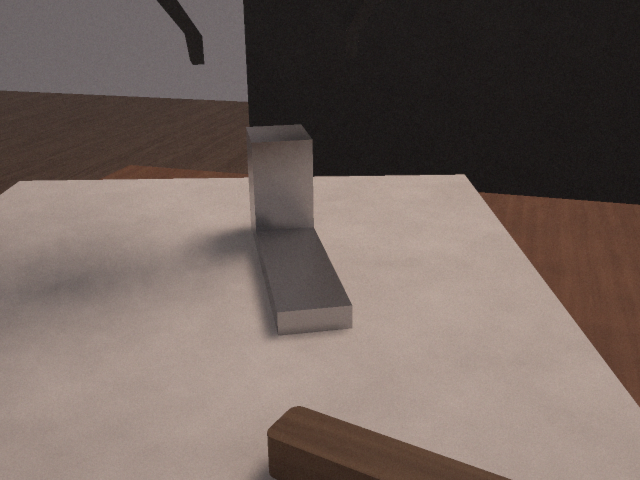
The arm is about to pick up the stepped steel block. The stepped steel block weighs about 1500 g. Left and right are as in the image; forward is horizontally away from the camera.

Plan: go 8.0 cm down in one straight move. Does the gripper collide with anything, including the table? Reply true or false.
false
